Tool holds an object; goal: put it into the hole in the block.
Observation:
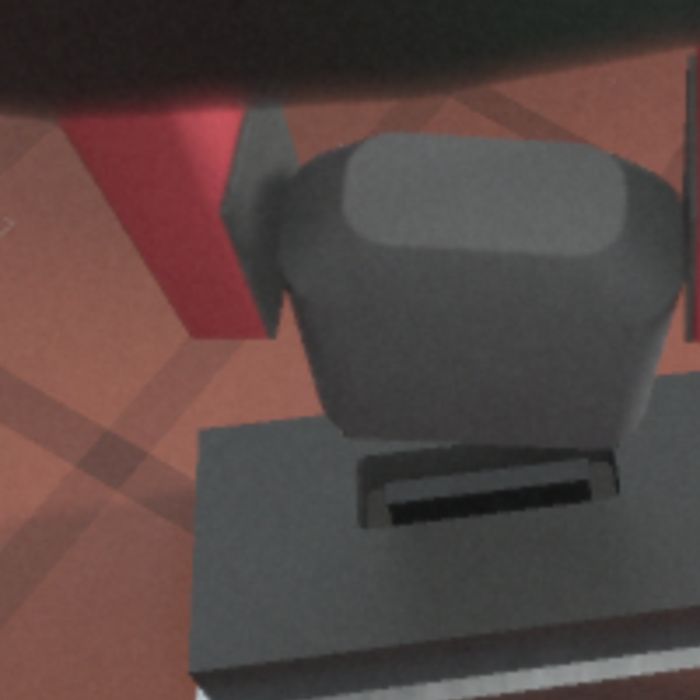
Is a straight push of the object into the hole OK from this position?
No. Tilt the object's rear end 3° left and 10° away from the camera, pivoting on its leading end. Twist it 8° counterclockwise, as seen from its rear end. Shift the object 0.8 mm left and 0.6 mm toward the camera. Then slide it straight in.
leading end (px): (484, 405)
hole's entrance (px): (487, 477)
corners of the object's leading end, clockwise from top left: (349, 360), (622, 374), (620, 451), (340, 438)
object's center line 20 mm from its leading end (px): (485, 321)
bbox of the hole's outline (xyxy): [355, 426, 621, 531]
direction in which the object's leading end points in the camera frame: [-0.10, 0.44, 0.89]
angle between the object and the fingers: 12°
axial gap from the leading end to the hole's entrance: 13.5 mm
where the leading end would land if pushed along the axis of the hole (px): (494, 470)
